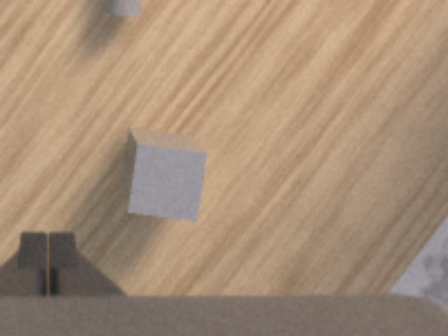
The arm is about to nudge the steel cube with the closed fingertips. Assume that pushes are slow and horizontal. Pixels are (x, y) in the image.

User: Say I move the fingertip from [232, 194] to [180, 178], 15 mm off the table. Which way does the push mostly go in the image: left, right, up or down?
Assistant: left

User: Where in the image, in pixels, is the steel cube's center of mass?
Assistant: [161, 172]

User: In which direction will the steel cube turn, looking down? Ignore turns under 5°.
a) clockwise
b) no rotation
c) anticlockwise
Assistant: b
